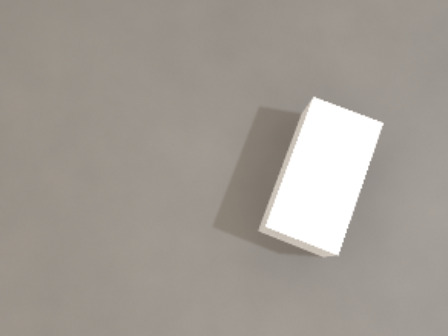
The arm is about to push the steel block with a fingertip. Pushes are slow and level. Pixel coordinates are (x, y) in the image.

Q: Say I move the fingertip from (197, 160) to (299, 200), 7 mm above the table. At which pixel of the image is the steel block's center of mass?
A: (318, 178)

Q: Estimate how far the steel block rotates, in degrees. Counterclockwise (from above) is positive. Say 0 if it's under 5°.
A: 38
